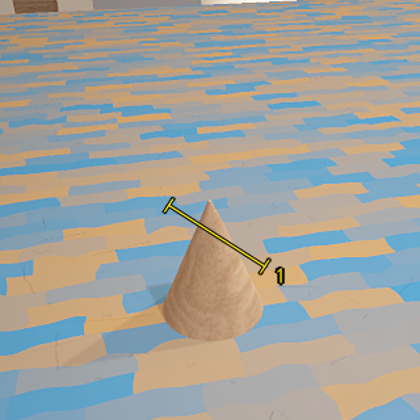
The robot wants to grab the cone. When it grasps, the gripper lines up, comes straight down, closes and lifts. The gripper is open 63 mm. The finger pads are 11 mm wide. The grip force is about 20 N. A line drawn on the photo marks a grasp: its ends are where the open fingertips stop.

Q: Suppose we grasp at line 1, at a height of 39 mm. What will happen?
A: It's held firmly, and lifts cleanly.
